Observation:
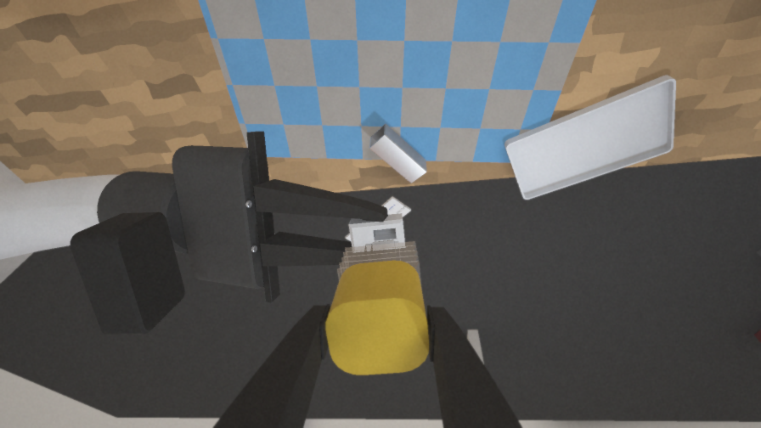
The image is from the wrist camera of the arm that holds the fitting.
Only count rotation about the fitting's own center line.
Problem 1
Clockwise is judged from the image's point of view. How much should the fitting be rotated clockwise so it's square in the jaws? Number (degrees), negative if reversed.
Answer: 6

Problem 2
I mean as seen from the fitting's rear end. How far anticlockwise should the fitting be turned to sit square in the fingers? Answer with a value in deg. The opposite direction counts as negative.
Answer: -6

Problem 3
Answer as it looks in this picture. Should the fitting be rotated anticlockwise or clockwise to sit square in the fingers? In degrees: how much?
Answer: Clockwise, 6°

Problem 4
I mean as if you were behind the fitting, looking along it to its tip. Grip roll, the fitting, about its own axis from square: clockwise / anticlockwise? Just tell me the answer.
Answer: Anticlockwise
